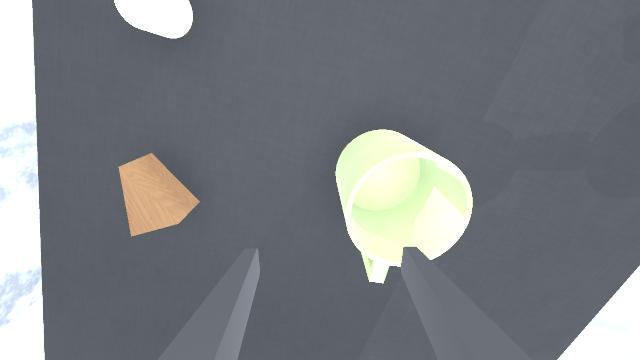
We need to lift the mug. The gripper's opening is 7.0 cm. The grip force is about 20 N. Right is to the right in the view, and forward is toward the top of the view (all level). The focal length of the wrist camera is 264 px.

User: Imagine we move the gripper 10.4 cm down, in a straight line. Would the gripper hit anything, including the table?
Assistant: No.

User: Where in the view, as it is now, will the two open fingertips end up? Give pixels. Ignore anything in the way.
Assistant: [282, 183] and [364, 183]

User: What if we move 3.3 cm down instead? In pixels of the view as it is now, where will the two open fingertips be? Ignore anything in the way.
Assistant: [269, 225] and [385, 224]

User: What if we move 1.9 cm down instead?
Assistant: [265, 238] and [391, 237]
